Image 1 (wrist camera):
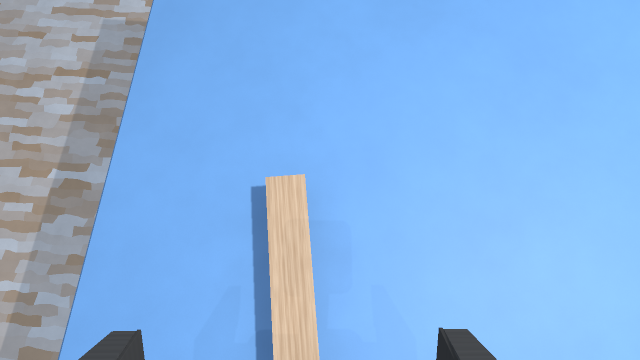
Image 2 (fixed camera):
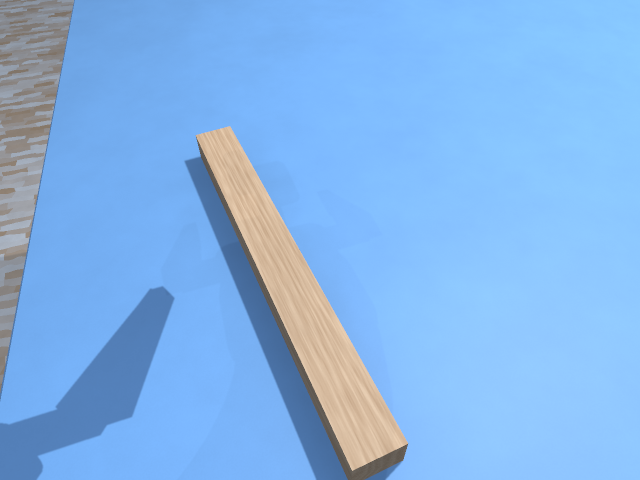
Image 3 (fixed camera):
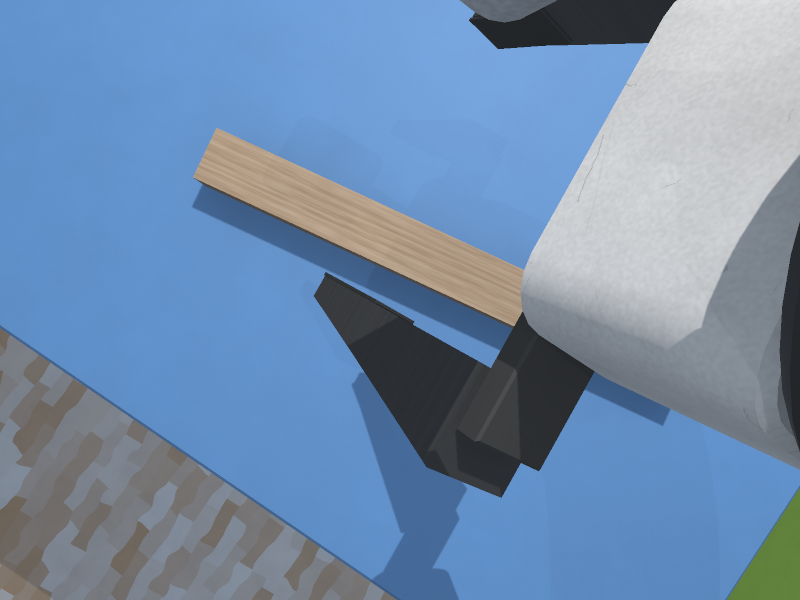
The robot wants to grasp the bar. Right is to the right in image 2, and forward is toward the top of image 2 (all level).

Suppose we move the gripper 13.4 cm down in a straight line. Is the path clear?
Yes.
